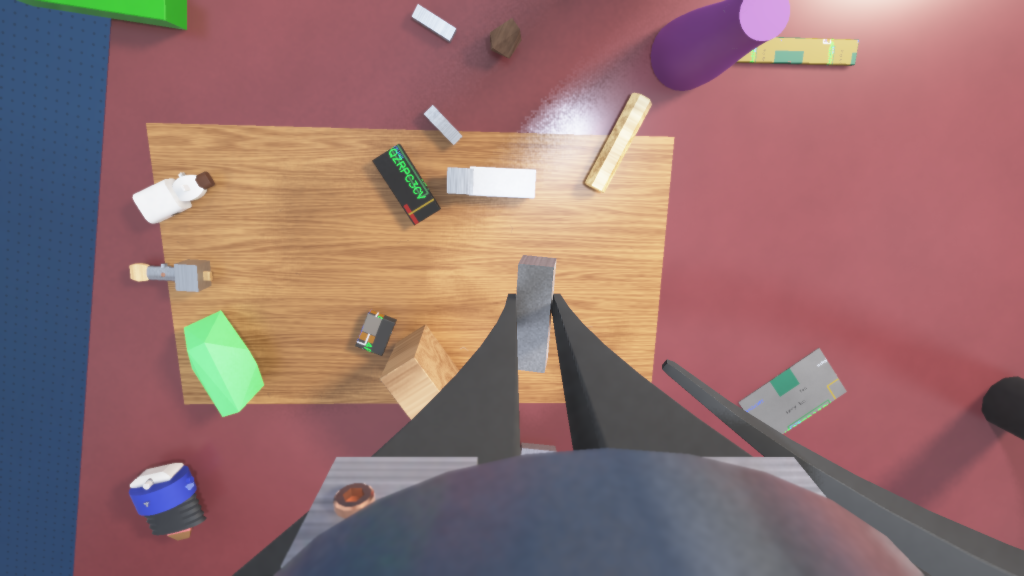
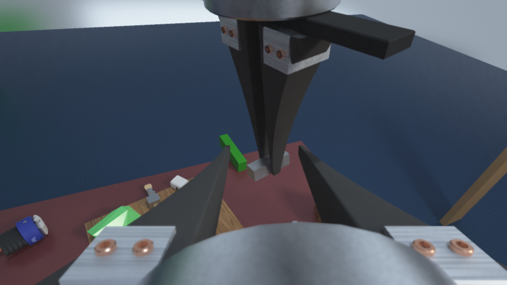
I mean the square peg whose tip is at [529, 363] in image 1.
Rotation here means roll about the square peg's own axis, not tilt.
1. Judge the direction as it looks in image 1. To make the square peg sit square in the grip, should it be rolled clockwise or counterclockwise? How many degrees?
Counterclockwise, 9.0 deg

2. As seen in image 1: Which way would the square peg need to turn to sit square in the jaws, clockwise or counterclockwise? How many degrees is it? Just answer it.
Counterclockwise, 9.0 deg

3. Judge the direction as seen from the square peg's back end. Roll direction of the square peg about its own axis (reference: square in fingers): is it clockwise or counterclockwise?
Clockwise

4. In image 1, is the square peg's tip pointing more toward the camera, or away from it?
Away
